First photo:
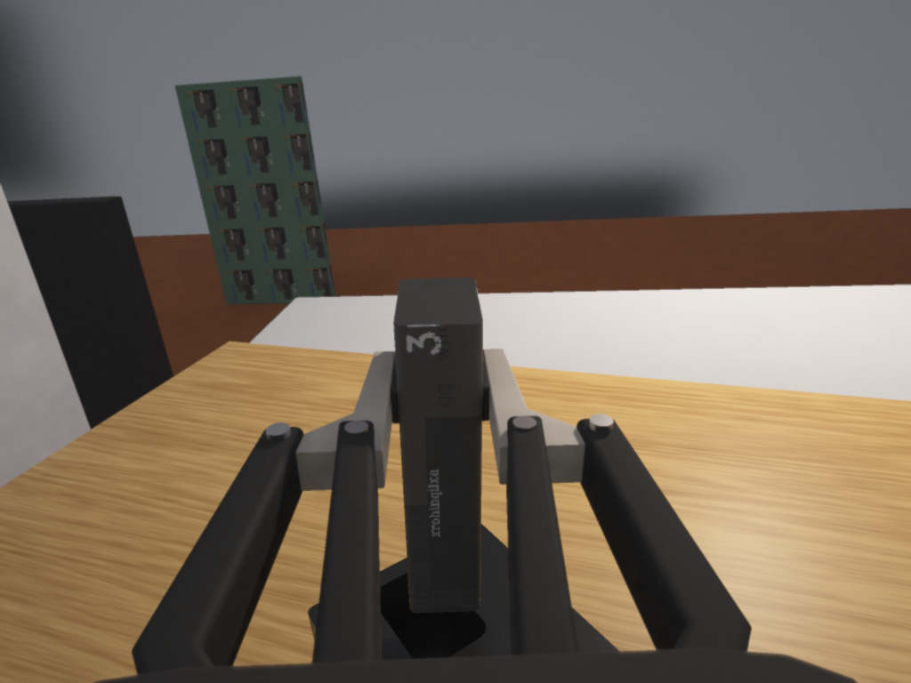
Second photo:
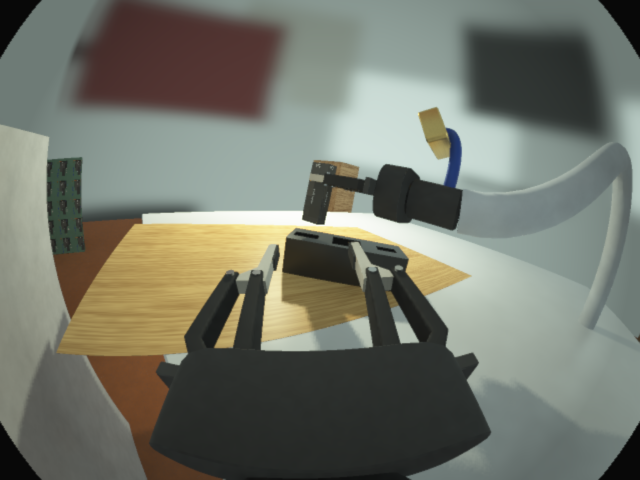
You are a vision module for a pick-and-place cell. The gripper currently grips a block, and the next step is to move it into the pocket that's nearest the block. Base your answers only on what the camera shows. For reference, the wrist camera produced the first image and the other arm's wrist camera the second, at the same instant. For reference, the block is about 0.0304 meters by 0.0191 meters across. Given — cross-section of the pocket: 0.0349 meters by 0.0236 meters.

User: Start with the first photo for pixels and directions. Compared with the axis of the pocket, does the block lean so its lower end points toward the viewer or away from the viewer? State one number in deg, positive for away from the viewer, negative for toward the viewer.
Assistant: 1.0

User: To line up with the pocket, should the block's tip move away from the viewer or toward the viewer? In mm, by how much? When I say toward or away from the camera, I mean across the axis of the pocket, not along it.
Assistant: 3 mm away

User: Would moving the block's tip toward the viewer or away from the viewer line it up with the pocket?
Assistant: Away

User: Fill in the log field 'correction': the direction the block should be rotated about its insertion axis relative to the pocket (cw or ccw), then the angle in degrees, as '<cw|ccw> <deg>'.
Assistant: ccw 31.6

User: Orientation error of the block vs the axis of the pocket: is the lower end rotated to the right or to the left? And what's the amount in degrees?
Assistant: 3.1° left

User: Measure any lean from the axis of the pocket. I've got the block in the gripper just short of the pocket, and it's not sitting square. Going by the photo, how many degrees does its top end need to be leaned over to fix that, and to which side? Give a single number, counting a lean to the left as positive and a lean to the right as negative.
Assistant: 3.1°
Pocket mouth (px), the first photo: (427, 611)
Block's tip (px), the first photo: (444, 569)
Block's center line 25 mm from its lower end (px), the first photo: (442, 500)
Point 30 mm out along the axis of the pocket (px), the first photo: (418, 534)
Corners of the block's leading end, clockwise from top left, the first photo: (412, 533), (473, 531), (480, 611), (409, 613)
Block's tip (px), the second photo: (312, 222)
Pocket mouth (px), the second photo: (306, 235)
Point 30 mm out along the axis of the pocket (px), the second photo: (309, 214)
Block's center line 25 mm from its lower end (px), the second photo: (316, 205)
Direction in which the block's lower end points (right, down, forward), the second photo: [-0.20, 0.95, 0.22]
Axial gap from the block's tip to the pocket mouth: 19 mm
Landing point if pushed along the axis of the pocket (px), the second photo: (311, 235)
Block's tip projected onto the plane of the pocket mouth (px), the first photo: (448, 616)

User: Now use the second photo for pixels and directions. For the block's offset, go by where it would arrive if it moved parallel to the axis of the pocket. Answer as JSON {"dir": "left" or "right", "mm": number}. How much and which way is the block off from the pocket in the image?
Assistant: {"dir": "right", "mm": 6}

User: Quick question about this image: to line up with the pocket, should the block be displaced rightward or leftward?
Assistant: It should be displaced leftward.
